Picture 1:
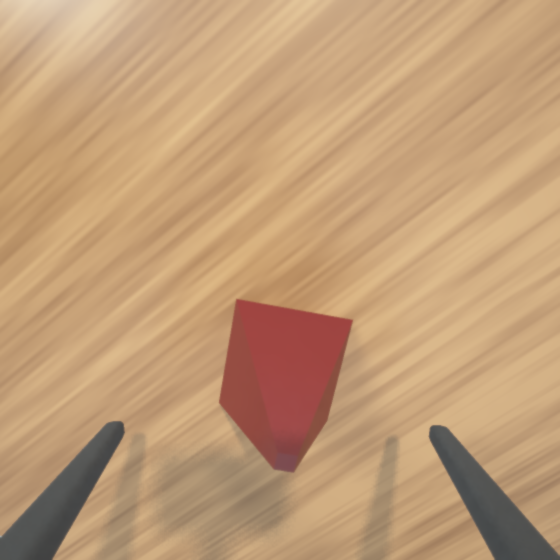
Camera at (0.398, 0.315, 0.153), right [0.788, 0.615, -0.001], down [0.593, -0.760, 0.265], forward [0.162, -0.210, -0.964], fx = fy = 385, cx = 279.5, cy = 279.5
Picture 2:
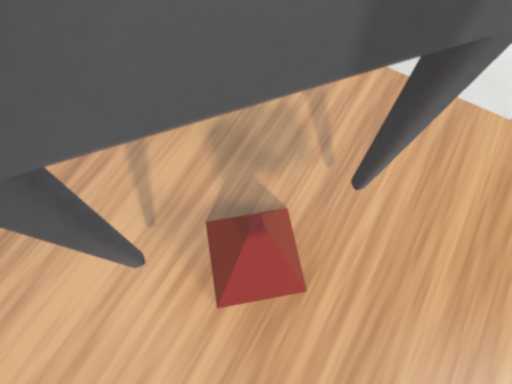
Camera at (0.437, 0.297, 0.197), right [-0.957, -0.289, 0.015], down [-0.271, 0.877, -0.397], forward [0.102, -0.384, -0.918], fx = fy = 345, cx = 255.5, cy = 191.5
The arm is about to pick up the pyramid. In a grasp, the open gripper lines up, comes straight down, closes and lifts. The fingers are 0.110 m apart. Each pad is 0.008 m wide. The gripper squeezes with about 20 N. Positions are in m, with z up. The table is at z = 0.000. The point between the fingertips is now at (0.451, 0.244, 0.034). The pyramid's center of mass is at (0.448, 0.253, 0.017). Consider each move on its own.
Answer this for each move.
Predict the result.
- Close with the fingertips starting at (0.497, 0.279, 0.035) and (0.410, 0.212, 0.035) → It's held firmly, and lifts cleanly.
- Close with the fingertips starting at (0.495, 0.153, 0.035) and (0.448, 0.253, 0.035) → A finger hits the pyramid on the way in.
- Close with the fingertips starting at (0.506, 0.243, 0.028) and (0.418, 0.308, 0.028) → The fingers miss it, and close on air.
